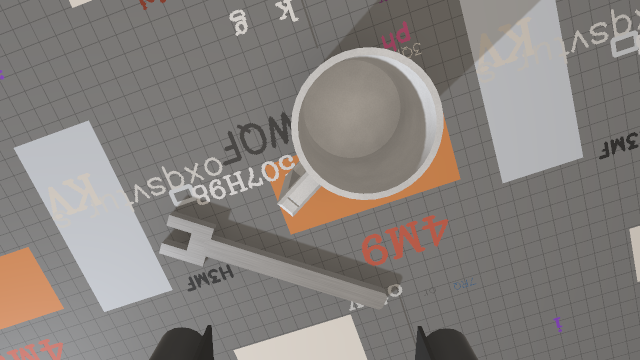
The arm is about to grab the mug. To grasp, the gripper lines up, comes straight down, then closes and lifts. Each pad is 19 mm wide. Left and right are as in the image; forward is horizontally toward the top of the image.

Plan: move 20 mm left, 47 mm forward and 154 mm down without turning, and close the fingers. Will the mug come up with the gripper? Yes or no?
Yes
